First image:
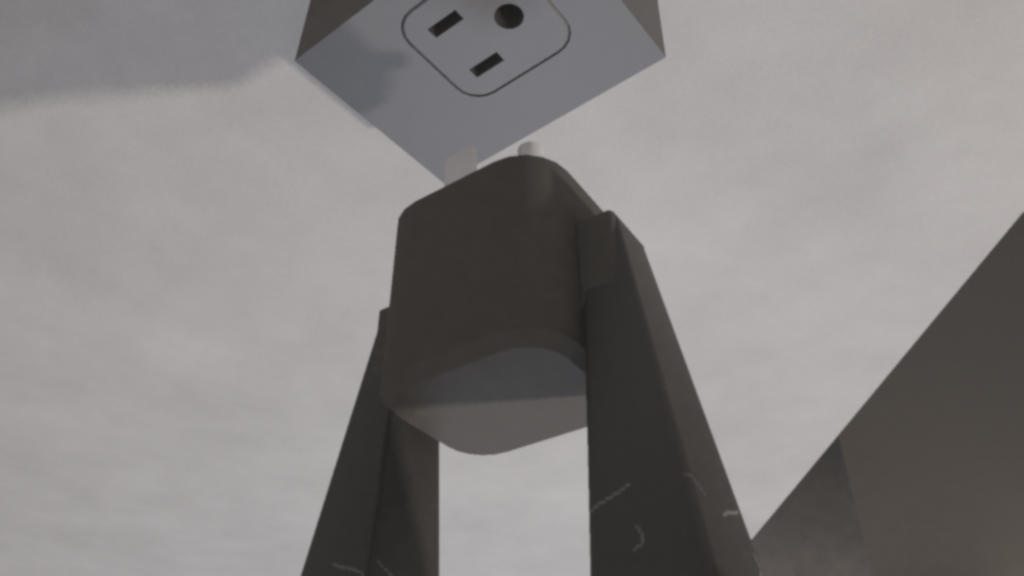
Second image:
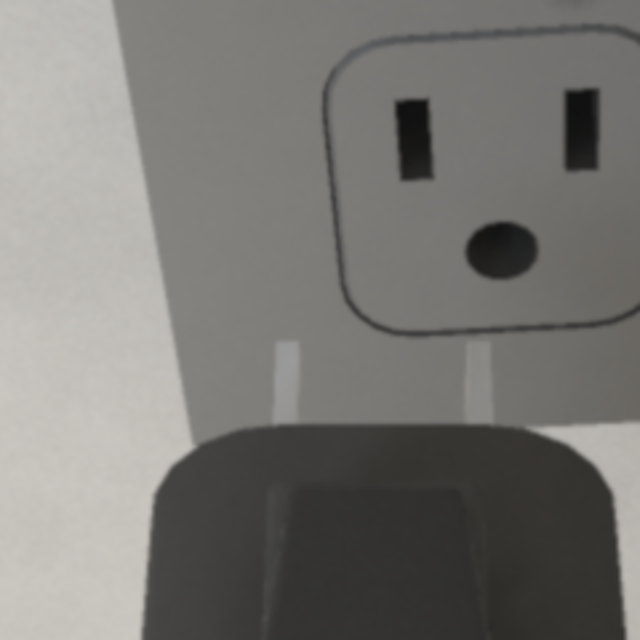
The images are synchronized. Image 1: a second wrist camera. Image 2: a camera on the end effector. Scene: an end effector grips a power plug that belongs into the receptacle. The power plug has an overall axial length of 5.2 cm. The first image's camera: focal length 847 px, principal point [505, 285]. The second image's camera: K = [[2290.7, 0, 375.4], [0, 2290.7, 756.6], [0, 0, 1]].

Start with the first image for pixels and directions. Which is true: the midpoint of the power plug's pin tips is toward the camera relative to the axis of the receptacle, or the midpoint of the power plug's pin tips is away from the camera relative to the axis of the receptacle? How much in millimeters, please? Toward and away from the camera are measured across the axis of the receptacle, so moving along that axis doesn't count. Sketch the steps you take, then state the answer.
The first image: leading end at [503, 162], receptacle at [485, 32]
The second image: leading end at [382, 427], receptacle at [499, 190]
Let g be the gap along the axis, d the offset away from the first image's camera, and s the offset to the right in the first image
s ≈ 4.5 mm
In the first image it looks 23.2 mm out along the axis: 0.6 g + 0.8 d - 0.02 s = 23.2
In the second image it looks 15.4 mm out along the axis: 0.61 g - 0.53 d + 0.59 s = 15.4
Solving: g = 28.0 mm, d = 8.1 mm
Answer: 8.1 mm away
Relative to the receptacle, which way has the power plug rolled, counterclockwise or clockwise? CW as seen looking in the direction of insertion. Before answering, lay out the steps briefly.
Across its leading end, its midline runs from [468, 179] to [540, 143]
Matched to the receptacle, that would run from [470, 181] to [538, 141]
So it's rolled about 4° clockwise
Answer: Clockwise
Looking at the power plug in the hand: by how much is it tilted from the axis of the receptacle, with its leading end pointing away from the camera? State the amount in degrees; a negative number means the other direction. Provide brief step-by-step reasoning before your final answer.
If it were straight, the power plug would be seen about 45° from end-on
It's seen about 44° from end-on
Its rear end leans 45 - 44 = 1° toward the camera, so its leading end points away from the camera
Answer: 1
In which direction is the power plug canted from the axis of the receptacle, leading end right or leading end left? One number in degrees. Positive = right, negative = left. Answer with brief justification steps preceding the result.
Leading end at [503, 162]
50 mm back along its center line: [503, 394]
If it were straight, that would be at [497, 396]
The difference has a component of 6.2 px right
At about 6.58 px/mm, that's 6.2 / 6.58 = 0.9 mm
Its rear end leans asin(0.9 / 50) = 1° that way, so its leading end points left
Answer: -1
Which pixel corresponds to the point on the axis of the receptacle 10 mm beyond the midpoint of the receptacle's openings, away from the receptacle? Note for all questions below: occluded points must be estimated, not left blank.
[484, 64]
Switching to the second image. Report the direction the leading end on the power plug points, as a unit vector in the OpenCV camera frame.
[0.00, -0.79, 0.61]
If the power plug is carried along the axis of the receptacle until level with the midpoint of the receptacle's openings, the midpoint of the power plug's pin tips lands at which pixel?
[382, 177]
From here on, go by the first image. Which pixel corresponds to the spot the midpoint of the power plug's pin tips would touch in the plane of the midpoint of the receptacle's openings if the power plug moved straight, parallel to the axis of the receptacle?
[506, 65]
